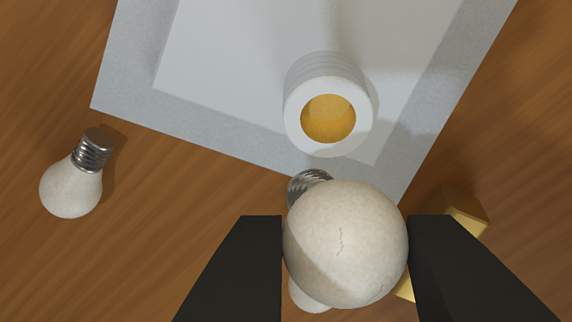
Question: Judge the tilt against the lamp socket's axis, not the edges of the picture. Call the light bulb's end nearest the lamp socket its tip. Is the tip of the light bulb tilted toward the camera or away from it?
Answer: away
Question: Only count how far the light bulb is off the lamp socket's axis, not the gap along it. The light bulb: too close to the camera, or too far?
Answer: Too far
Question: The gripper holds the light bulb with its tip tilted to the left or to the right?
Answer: The tip is tilted to the left.
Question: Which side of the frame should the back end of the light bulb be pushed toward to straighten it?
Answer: Left
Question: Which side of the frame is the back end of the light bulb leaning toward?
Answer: Right
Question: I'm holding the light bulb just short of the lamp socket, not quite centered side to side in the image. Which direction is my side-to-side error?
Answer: Leftward.
